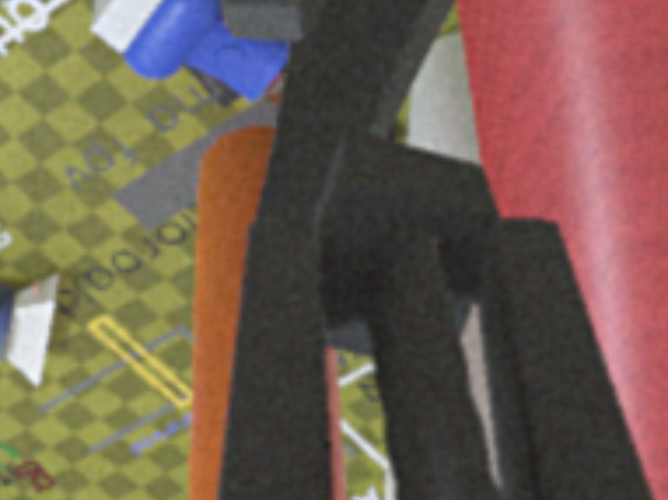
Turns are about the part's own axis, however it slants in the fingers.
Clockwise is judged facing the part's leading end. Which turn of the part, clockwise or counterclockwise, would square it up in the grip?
Clockwise

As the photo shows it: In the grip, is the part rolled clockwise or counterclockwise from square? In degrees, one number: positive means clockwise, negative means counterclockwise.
16

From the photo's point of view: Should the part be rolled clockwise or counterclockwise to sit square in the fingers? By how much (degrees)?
Counterclockwise, 16 degrees
